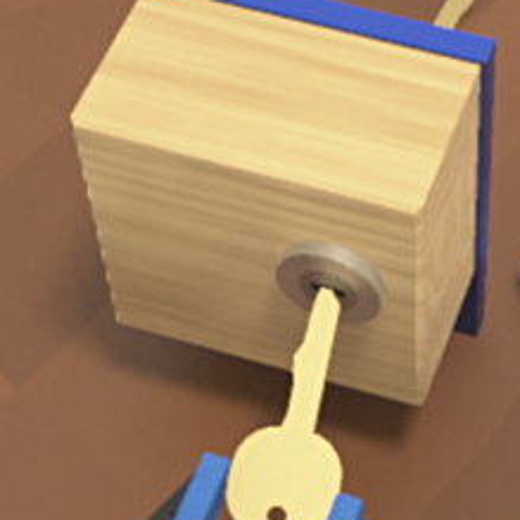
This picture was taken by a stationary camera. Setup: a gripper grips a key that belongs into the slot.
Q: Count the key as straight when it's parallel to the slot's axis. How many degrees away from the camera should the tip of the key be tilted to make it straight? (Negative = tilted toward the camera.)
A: 17°
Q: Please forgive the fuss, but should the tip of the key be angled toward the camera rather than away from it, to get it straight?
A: No
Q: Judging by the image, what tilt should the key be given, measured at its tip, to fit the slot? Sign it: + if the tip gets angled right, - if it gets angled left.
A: 11°
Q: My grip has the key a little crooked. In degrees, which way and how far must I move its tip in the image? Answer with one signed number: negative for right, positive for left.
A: -11°
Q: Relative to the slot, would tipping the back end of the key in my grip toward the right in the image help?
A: No
